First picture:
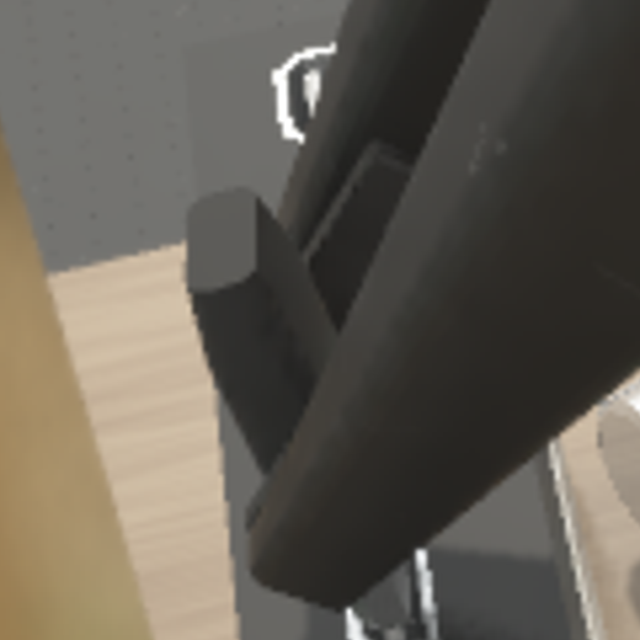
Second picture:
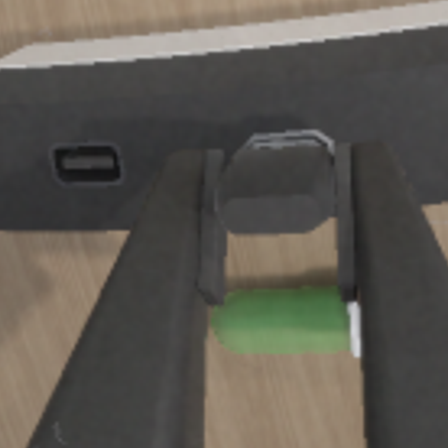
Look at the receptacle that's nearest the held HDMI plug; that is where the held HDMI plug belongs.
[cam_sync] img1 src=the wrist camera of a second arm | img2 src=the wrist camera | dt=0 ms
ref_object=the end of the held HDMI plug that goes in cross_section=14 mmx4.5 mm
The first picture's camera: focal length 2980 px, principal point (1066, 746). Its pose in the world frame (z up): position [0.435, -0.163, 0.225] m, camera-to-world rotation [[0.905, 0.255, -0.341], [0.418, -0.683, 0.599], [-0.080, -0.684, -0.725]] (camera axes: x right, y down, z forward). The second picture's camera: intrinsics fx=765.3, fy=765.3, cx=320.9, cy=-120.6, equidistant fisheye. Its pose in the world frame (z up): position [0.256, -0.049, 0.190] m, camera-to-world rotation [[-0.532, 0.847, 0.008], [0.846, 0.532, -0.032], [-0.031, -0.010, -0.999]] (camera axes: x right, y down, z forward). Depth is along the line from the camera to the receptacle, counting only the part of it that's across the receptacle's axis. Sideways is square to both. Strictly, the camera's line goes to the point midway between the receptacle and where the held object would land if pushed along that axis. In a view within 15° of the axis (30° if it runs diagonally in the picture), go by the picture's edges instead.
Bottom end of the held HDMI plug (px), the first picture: (382, 575)
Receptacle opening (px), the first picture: (387, 588)
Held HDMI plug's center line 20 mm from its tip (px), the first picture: (291, 384)
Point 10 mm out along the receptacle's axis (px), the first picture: (355, 495)
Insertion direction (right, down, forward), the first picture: [0.08, 0.68, 0.72]
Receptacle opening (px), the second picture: (286, 150)
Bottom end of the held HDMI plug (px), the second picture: (285, 153)
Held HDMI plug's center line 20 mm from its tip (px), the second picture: (278, 186)
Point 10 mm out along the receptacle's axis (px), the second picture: (281, 171)
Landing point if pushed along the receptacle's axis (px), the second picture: (286, 150)
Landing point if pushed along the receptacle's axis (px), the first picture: (387, 588)
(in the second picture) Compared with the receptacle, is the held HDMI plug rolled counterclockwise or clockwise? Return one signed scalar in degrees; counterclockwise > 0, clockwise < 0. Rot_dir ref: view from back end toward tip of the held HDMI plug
-3
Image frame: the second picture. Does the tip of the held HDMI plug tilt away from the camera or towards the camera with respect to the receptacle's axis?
Away
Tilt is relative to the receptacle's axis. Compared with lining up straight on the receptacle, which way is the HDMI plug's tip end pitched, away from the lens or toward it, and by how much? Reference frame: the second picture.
Away from the lens, 6°
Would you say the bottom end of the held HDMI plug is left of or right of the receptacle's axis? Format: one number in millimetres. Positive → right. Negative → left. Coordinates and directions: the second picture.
0.0
